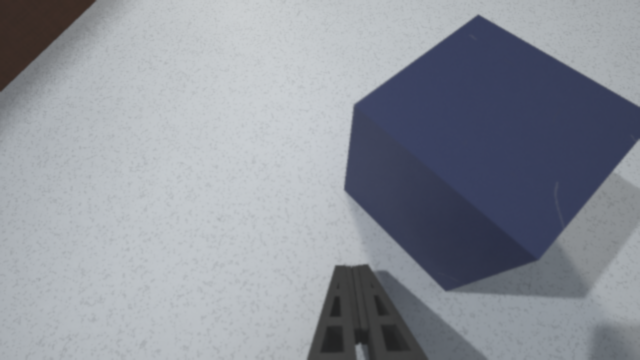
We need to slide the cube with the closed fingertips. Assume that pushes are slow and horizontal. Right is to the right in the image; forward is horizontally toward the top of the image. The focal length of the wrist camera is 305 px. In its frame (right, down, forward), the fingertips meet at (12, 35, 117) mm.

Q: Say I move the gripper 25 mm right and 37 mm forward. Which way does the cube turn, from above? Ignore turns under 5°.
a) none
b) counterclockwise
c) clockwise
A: c
